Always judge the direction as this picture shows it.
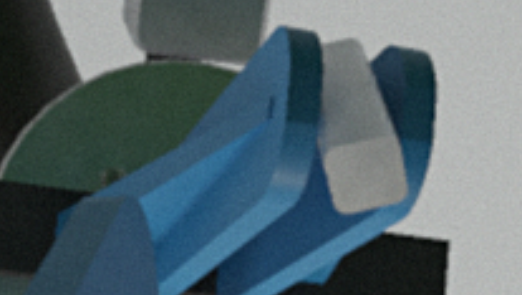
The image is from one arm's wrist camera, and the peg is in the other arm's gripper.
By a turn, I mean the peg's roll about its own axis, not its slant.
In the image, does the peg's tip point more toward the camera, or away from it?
Toward
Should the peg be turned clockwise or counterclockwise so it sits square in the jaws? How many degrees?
Clockwise, 23.7°
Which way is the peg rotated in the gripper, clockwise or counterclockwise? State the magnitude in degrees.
Counterclockwise, 23.7°
